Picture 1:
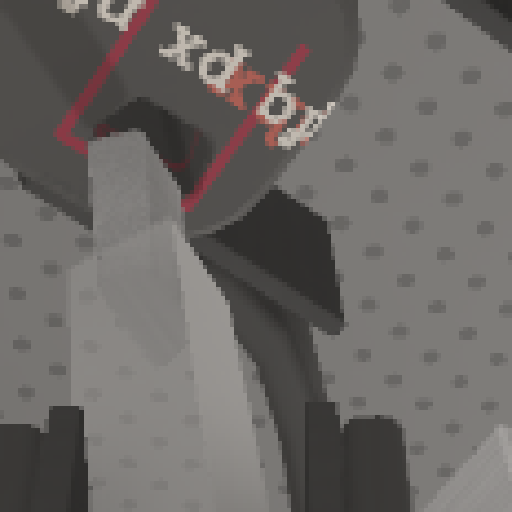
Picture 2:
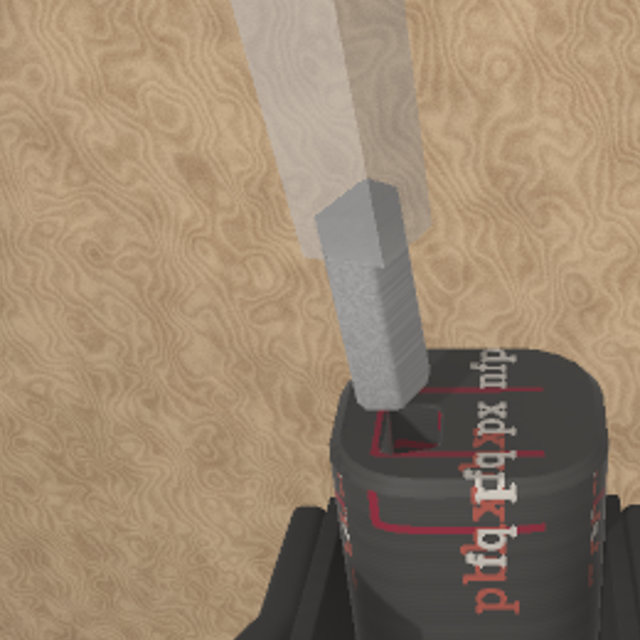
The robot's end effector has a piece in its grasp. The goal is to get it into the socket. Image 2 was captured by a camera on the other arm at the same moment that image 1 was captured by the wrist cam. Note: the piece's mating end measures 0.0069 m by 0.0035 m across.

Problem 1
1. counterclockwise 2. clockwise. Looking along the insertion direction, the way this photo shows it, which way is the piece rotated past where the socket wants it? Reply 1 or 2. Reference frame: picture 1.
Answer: 2
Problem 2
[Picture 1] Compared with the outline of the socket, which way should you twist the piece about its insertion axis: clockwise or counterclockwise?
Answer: Twist it counterclockwise.
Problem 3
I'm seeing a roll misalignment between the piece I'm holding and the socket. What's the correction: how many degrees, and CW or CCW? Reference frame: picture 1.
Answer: 25.9° CCW
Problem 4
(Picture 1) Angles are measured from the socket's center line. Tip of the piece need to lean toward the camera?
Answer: No
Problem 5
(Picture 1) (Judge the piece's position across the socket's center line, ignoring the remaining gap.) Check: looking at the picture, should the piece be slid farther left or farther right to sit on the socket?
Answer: Farther right
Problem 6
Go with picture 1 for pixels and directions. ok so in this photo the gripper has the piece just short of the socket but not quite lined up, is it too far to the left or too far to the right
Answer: too far to the left
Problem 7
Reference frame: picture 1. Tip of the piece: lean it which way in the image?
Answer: Left
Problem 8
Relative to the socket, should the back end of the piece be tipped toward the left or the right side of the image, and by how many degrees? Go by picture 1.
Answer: Toward the right side, 3.0 degrees
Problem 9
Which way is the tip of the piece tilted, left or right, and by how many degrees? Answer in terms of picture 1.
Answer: Right, 3.0 degrees
